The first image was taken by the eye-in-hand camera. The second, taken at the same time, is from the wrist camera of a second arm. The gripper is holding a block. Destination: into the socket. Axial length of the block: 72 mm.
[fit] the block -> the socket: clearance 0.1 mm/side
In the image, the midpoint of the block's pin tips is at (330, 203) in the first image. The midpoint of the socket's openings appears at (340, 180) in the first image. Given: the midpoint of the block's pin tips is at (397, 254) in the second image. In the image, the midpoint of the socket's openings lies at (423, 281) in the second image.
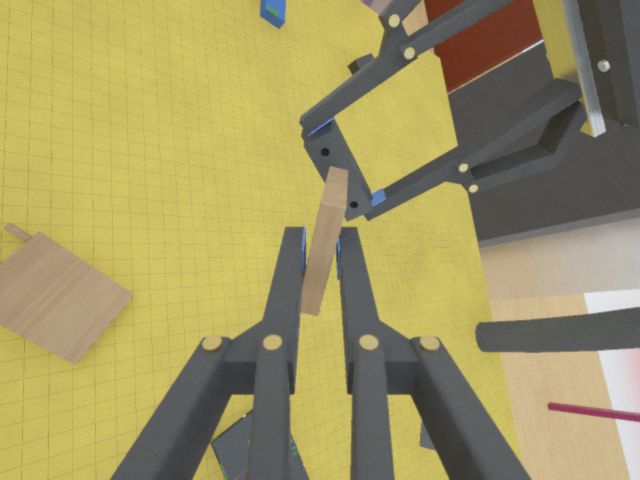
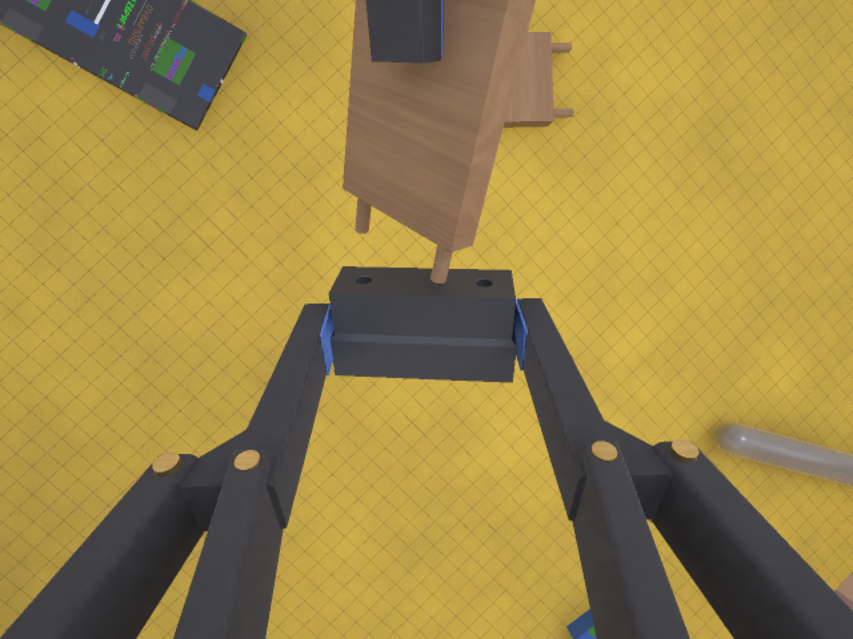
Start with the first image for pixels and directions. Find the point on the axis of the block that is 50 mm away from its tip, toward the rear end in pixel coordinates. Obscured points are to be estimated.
(323, 239)
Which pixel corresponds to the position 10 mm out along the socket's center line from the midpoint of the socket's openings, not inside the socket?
(340, 188)
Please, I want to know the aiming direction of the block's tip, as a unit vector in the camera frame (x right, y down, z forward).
[0.08, -0.40, 0.91]
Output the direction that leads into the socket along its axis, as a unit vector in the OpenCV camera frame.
[0.00, -0.55, 0.83]
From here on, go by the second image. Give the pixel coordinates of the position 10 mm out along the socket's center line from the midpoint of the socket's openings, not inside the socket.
(422, 249)
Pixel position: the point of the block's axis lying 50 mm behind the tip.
(425, 71)
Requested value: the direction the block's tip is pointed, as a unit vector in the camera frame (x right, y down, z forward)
[-0.17, 0.81, 0.57]
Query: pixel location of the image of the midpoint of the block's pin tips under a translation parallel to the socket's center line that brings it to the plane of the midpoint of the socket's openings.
(397, 264)
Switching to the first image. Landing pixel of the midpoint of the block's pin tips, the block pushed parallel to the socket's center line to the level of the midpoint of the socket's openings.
(330, 201)
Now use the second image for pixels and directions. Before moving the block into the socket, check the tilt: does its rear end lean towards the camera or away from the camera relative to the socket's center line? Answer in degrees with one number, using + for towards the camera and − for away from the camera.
+2
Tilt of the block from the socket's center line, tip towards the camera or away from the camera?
away
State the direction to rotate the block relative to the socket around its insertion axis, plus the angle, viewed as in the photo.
counterclockwise, 40°
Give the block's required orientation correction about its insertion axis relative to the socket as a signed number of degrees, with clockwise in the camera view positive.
-40°
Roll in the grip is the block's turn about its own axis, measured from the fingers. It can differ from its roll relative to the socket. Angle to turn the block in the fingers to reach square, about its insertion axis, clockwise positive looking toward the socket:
-12°
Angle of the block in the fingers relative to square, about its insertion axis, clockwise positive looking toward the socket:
+12°
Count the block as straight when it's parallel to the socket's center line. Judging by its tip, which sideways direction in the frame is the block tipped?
Left
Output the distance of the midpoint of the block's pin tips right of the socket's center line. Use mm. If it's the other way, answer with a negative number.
-7.3
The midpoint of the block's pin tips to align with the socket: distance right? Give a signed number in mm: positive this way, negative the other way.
+7.3
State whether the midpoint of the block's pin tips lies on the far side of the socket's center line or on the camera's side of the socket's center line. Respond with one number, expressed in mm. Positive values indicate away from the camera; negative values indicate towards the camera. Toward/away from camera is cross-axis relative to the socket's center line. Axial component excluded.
+11.6
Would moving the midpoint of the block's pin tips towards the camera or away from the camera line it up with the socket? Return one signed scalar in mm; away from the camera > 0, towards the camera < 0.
-11.6
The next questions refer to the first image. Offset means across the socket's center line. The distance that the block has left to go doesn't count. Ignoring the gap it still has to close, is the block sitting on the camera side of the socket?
No
